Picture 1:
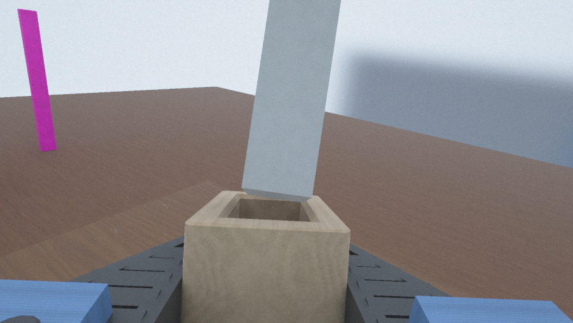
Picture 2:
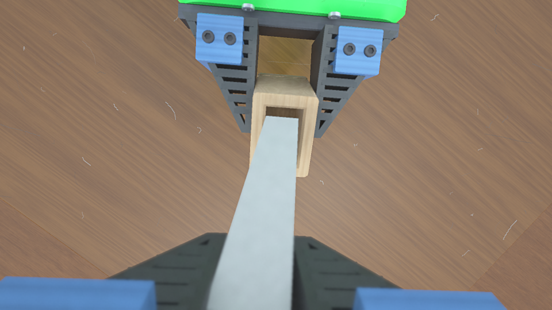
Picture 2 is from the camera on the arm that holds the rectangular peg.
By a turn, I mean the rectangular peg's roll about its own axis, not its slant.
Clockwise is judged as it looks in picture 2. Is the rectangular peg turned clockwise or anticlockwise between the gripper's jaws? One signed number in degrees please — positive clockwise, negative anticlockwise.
0
